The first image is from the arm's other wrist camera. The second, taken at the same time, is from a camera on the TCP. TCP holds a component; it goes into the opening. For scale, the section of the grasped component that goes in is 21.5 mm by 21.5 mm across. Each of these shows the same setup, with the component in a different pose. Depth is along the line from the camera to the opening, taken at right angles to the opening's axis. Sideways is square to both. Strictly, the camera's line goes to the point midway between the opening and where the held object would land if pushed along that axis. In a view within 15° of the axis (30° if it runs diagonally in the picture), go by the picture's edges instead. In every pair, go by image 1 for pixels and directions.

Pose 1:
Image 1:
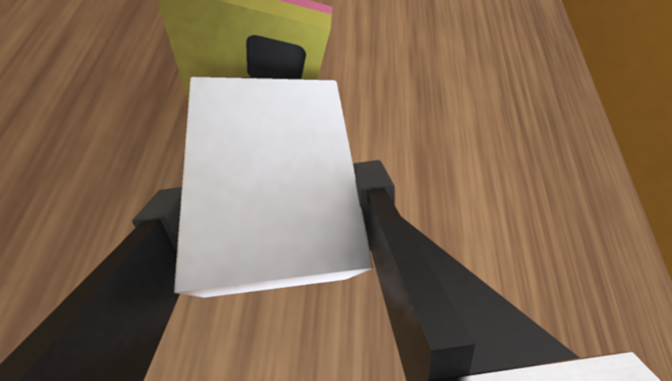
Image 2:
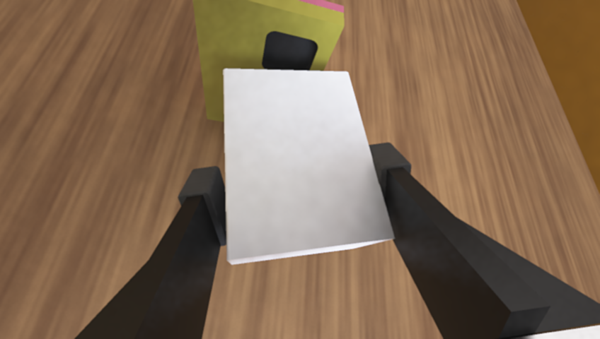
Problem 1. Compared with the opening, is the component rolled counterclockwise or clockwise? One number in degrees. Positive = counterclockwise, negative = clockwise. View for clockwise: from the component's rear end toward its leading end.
3
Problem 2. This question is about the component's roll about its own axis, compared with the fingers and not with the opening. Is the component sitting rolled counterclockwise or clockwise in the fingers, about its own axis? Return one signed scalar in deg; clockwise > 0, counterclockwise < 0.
13
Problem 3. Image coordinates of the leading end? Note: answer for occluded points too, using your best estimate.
(267, 96)

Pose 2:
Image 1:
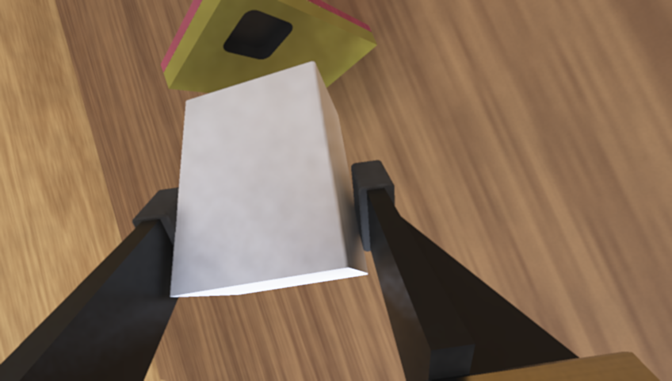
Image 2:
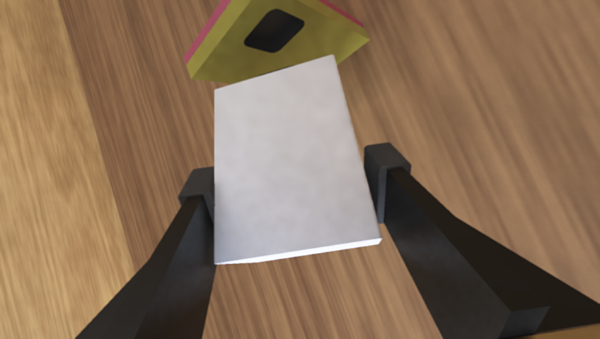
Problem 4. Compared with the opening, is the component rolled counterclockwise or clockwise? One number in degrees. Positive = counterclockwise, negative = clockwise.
-31
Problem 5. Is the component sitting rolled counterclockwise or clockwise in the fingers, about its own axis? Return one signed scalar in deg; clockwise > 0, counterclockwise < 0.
-13
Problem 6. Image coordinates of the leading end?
(267, 96)

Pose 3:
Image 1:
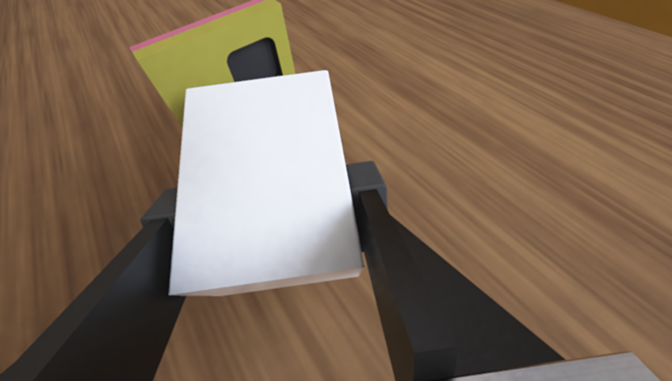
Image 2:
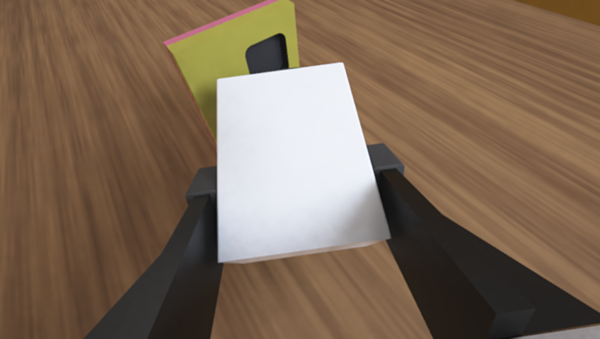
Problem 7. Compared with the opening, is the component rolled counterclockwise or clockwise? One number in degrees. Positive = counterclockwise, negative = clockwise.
3
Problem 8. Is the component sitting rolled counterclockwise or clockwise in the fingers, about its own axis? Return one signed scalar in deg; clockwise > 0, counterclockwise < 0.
0
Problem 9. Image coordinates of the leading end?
(267, 96)

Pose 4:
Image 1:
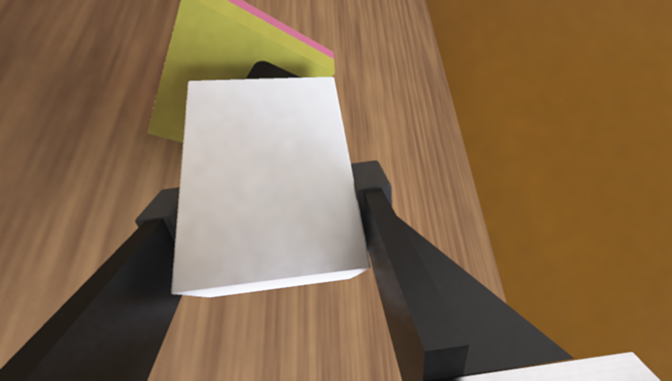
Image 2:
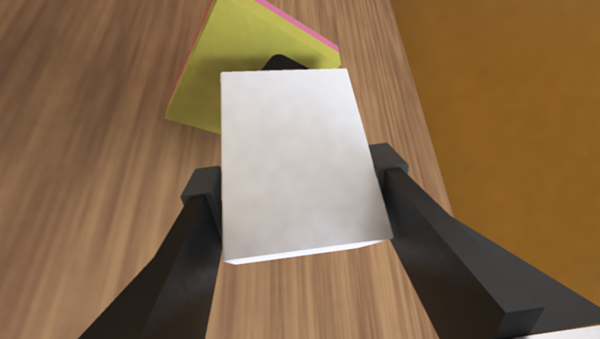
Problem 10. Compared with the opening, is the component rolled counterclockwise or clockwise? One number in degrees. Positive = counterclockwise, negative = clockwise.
30
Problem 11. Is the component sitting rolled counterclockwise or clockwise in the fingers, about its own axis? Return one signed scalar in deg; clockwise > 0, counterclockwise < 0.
9
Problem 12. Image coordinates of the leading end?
(267, 96)

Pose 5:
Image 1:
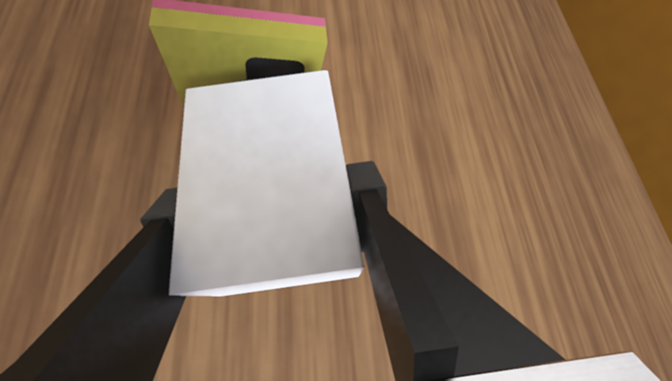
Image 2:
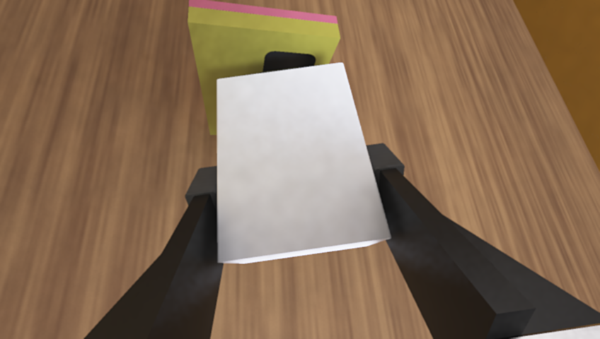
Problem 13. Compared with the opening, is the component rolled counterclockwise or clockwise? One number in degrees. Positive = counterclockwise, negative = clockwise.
14
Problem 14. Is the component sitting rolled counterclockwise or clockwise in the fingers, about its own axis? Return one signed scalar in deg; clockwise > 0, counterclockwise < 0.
0
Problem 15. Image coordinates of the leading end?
(267, 96)

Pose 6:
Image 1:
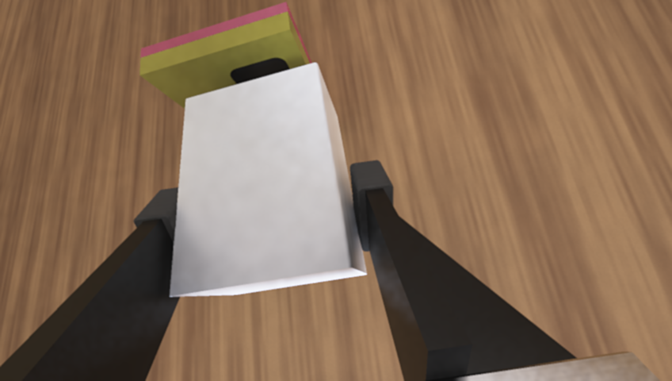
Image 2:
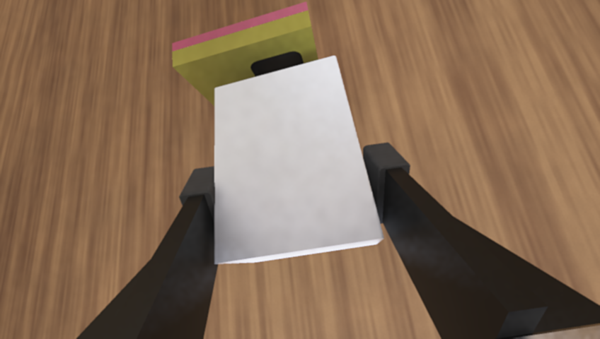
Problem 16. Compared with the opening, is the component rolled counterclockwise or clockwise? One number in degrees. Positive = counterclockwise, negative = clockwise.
0
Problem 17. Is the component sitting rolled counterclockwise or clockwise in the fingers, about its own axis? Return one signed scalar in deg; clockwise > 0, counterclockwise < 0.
-11
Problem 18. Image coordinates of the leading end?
(268, 96)
